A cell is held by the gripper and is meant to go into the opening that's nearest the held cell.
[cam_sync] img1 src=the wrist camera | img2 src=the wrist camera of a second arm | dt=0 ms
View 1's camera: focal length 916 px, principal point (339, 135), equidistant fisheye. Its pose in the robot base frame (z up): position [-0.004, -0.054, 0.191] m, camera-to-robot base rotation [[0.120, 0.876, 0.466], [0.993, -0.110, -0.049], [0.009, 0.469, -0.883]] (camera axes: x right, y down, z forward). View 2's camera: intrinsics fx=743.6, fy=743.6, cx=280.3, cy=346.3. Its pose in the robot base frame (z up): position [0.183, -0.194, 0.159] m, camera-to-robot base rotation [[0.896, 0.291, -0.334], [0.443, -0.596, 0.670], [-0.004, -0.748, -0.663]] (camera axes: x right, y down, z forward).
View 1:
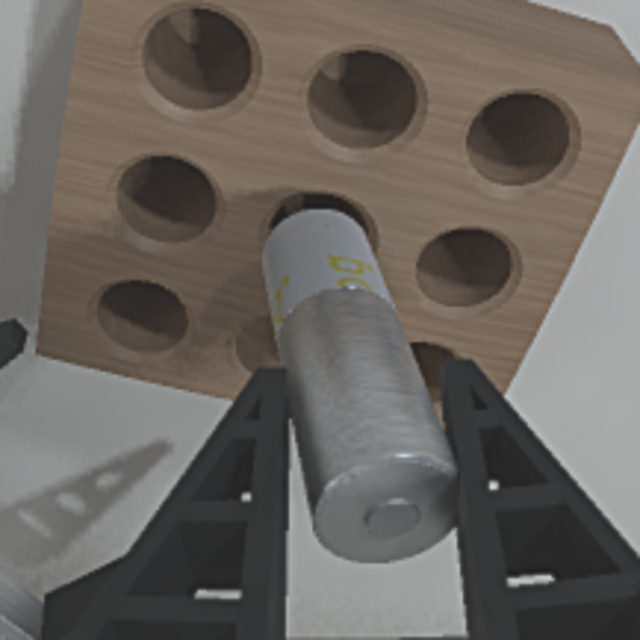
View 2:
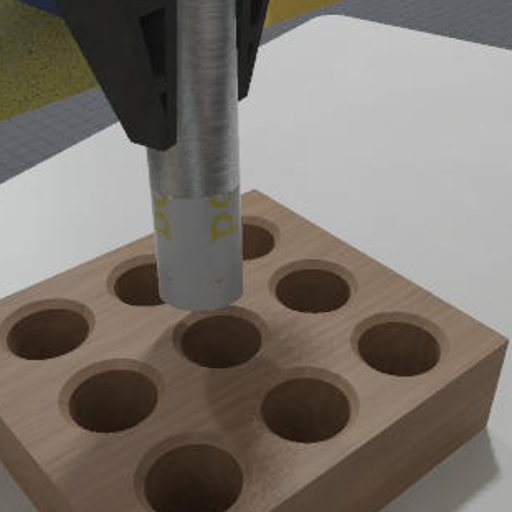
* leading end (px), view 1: (315, 255)
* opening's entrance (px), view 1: (318, 241)
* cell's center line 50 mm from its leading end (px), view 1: (363, 420)
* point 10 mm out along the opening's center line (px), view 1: (317, 270)
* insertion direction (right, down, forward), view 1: [-0.01, -0.47, 0.88]
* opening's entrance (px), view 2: (220, 335)
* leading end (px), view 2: (201, 292)
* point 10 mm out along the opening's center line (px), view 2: (218, 304)
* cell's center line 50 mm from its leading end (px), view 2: (189, 87)
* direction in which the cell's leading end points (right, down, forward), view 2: [0.00, 0.86, 0.52]
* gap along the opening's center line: 12.0 mm
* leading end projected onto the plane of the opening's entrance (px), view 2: (205, 328)
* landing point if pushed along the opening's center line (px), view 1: (316, 222)
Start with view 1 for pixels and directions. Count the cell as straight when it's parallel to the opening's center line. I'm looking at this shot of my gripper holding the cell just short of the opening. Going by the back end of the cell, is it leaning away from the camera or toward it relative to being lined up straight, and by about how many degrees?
Toward the camera, 6°
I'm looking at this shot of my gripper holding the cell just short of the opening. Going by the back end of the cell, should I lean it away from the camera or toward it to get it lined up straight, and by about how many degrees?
Away from the camera, 6°
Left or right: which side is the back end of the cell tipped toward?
Right
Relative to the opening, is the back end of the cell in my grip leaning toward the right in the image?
Yes
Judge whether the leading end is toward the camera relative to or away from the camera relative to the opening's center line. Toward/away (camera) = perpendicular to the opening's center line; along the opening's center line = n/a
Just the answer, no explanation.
toward
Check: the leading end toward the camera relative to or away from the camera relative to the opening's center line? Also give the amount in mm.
toward, 5.0 mm
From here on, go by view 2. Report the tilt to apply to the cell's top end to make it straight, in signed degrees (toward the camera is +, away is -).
+10°
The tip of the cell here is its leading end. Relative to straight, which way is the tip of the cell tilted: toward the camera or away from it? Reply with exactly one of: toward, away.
toward
